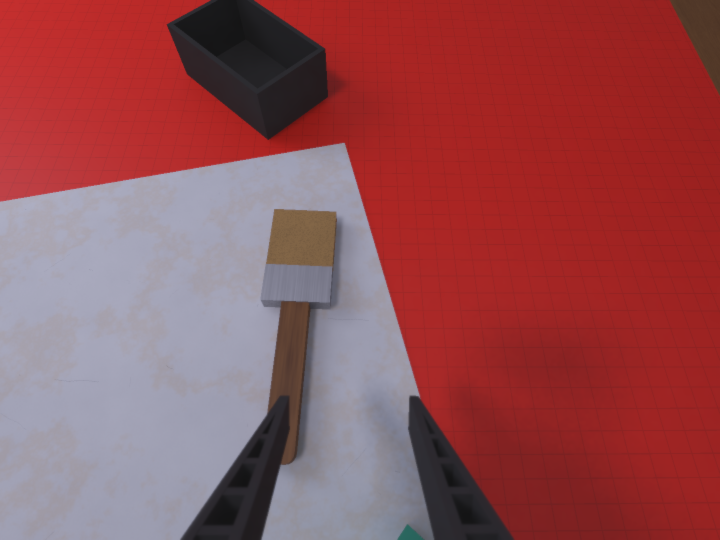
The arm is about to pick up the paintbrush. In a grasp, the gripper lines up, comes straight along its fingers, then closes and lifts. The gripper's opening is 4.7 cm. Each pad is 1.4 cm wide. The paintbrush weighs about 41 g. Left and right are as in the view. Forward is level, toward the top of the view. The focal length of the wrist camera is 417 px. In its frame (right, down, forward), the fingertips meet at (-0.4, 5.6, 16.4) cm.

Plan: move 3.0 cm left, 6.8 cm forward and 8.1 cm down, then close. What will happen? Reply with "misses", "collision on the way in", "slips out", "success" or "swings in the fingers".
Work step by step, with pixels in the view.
Open fingertips: (265, 316) and (339, 316)
Their height above the table: 1.3 cm
Way in: clear.
The fingers overlap it by 0.4 cm from their tips.
Width at the pads: 1.7 cm
Once gripped, the pads press on it head-on.
Weight: about 41 g
Center of mass: (296, 300)
The pads can hold that.
Answer: success

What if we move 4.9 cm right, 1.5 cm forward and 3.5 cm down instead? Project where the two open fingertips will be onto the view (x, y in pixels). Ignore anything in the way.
(401, 389) and (497, 389)

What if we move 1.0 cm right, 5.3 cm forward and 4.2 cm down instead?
(325, 318) and (411, 319)
